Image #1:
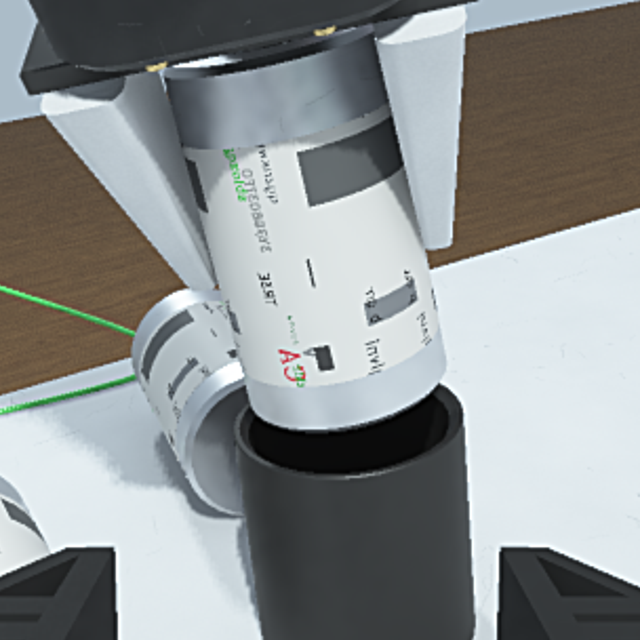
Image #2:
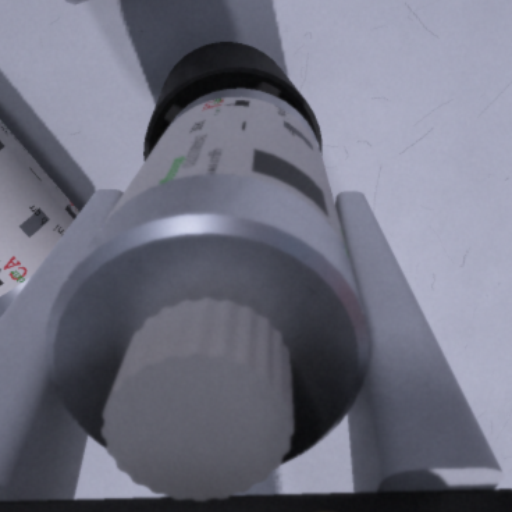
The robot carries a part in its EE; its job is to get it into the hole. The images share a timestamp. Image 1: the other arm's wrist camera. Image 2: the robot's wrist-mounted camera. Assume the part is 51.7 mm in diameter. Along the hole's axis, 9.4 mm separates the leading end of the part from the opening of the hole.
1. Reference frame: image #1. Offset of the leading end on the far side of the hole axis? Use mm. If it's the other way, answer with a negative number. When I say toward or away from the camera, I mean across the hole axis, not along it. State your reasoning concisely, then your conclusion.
Image #1: leading end at (349, 384), hole at (347, 416)
Image #2: leading end at (241, 165), hole at (235, 155)
Let g be the gap along the axis, d the offset away from image #1's camera, and s the offset to the right in image #1
s ≈ 1.2 mm
In image #1 it looks 8.1 mm out along the axis: 0.88 g + 0.47 d = 8.1
In image #2 it looks 3.6 mm out along the axis: 0.33 g - 0.94 d + 0.05 s = 3.6
Solving: g = 9.4 mm, d = -0.5 mm
Answer: -0.5
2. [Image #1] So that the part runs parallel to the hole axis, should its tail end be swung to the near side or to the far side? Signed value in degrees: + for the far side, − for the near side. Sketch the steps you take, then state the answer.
If it were straight, the part would be seen about 64° from end-on
It's seen about 64° from end-on
Its tail end leans 64 - 64 = 0°
Answer: 0
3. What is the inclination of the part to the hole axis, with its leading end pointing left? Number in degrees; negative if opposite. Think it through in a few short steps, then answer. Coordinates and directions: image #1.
Leading end at (349, 384)
50 mm back along its center line: (307, 202)
If it were straight, that would be at (331, 199)
The difference has a component of 24.6 px left
At about 4.13 px/mm, that's 24.6 / 4.13 = 6.0 mm
Its tail end leans asin(6.0 / 50) = 7° that way, so its leading end points right
Answer: -7
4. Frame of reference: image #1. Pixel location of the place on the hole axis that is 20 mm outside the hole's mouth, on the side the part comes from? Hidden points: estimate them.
(340, 346)
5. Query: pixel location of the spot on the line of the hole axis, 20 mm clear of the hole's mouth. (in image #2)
(239, 176)
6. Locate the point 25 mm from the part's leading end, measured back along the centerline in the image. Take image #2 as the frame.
(236, 197)
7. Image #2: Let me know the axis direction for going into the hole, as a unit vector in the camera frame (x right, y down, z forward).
[-0.17, -0.31, 0.94]
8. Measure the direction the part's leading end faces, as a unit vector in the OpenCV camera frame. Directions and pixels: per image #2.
[-0.05, -0.32, 0.95]
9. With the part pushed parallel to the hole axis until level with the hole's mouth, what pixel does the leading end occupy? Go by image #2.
(239, 156)
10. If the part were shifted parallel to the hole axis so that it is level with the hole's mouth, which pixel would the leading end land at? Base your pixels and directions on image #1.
(352, 416)
